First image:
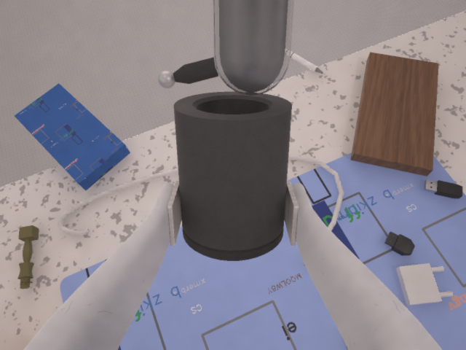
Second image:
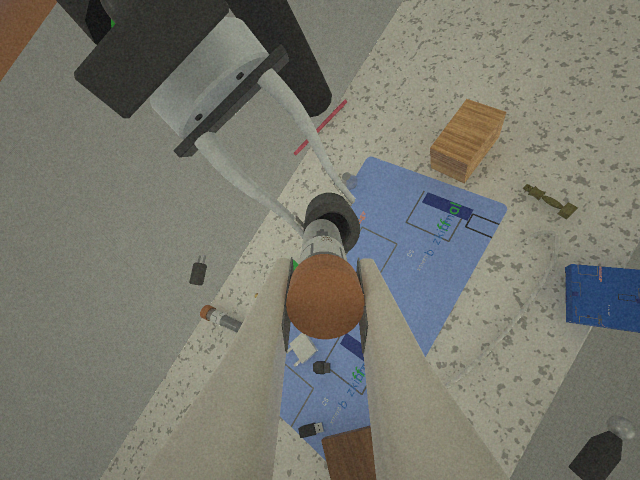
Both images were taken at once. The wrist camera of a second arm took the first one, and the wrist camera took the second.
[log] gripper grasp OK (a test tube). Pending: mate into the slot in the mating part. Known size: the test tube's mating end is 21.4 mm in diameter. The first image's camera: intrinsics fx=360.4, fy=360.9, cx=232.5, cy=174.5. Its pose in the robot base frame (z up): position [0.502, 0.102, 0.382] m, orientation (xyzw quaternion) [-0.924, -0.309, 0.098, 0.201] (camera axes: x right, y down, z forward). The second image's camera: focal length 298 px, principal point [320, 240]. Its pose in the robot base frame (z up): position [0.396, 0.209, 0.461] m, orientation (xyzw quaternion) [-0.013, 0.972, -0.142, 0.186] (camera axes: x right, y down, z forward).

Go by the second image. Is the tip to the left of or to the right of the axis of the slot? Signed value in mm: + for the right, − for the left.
-7
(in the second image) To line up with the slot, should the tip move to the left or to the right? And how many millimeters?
7 mm right
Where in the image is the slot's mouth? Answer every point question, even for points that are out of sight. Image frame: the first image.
[232, 103]
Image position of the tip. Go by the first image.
[251, 93]
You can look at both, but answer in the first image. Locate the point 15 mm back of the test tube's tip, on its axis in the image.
[252, 38]
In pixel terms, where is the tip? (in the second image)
[321, 232]
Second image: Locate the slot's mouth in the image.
[331, 230]
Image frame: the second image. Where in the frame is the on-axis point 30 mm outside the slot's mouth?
[334, 244]
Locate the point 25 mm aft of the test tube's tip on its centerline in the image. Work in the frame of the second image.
[322, 244]
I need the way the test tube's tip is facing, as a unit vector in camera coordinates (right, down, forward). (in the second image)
[-0.01, -0.28, 0.96]
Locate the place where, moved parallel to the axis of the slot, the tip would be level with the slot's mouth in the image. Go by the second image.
[321, 231]
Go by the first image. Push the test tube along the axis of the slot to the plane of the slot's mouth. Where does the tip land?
[250, 106]
